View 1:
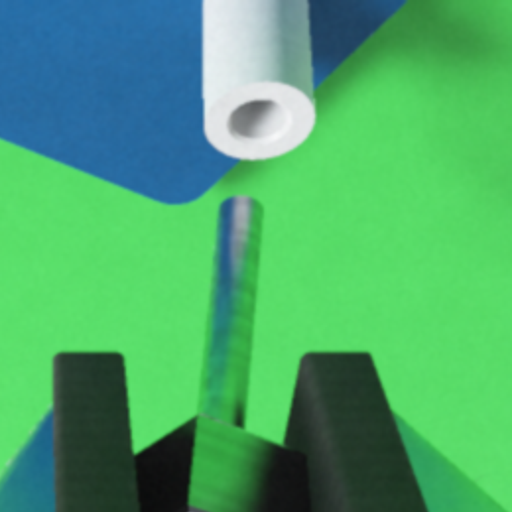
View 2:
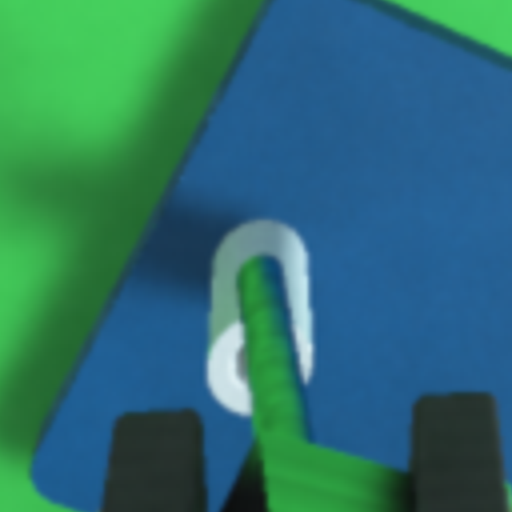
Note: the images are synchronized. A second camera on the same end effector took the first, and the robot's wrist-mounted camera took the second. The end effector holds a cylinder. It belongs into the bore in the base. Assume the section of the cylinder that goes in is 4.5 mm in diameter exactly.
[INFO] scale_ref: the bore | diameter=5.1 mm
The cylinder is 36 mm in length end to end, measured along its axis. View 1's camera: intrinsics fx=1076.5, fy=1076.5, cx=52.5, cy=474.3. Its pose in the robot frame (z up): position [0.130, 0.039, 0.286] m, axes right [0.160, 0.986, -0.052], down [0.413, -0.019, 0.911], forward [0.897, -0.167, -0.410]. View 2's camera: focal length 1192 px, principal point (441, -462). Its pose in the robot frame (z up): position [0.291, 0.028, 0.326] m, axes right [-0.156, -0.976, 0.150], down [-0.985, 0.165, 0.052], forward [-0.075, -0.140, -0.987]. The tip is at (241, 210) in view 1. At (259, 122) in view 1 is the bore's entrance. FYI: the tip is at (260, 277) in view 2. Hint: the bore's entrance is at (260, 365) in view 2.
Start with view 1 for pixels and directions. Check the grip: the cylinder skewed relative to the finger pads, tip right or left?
right
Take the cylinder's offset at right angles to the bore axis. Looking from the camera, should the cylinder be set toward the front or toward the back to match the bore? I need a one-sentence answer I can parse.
It should be set toward the front.
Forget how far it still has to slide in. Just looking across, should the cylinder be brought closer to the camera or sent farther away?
closer
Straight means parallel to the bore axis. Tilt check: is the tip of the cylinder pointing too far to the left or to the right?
right
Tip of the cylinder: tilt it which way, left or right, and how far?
5.4° to the left
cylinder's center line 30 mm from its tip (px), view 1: (215, 484)
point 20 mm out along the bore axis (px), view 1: (265, 308)
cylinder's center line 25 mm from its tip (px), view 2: (293, 501)
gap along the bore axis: 2.0 mm
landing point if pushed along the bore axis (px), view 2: (260, 263)
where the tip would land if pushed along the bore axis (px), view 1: (240, 193)
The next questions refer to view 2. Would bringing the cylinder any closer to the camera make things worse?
Yes
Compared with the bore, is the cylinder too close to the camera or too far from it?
Too close
